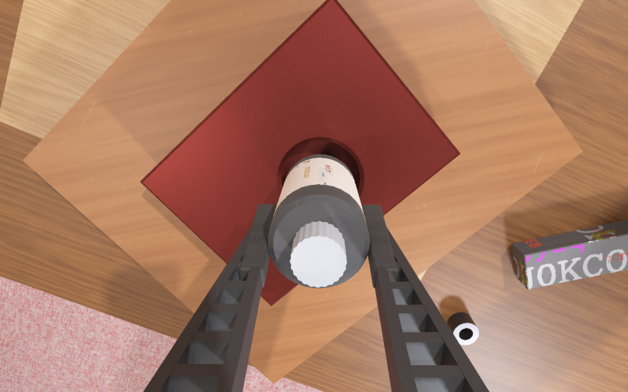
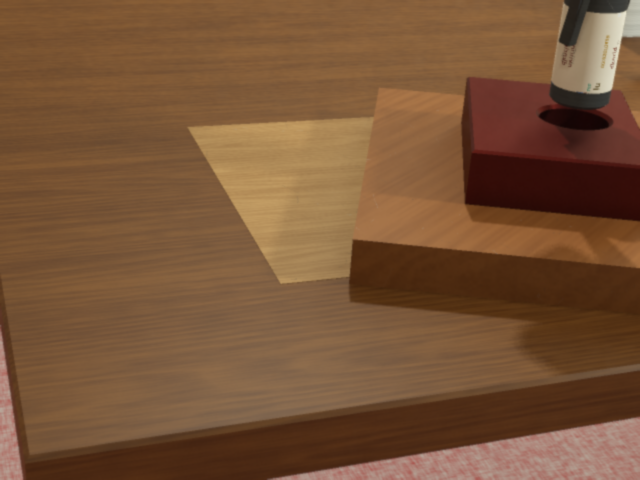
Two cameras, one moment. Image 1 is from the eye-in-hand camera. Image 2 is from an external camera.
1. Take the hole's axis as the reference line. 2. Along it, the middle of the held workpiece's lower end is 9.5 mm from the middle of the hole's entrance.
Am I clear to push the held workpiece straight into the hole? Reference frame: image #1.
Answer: Yes. It's lined up and straight, so slide it straight in.
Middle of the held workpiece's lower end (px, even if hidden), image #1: (319, 187)
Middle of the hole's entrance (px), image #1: (320, 180)
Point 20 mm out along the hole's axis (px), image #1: (320, 192)
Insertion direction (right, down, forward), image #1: [0.00, -0.30, 0.95]
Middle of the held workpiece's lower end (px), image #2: (578, 101)
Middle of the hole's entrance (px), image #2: (574, 116)
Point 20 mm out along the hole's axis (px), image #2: (580, 82)
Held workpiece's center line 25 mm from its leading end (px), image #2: (586, 57)
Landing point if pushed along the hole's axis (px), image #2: (575, 117)
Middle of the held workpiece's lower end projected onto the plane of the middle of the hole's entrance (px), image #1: (319, 182)
